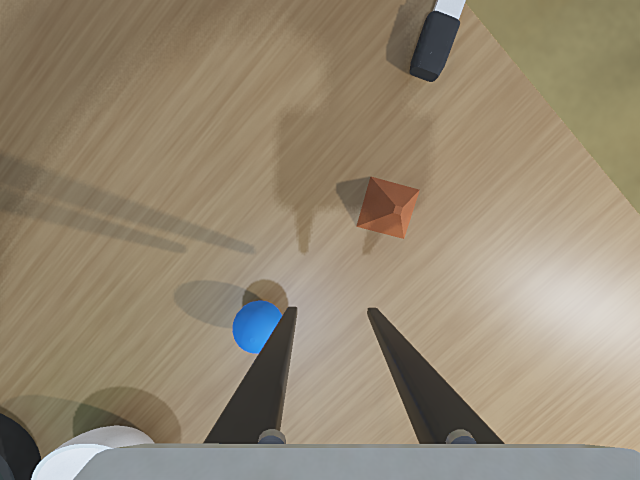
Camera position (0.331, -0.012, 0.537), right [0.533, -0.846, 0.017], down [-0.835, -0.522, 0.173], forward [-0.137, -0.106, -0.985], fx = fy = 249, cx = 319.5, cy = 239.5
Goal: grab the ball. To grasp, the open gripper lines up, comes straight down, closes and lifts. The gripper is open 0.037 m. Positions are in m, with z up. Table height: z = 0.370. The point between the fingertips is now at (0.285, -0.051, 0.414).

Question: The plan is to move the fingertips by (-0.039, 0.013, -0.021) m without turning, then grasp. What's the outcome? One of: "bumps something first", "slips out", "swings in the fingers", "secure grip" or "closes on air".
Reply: bumps something first

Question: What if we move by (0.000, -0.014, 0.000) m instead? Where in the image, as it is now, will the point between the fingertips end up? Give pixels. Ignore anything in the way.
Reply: (355, 324)

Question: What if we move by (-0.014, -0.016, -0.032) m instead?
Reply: (337, 317)
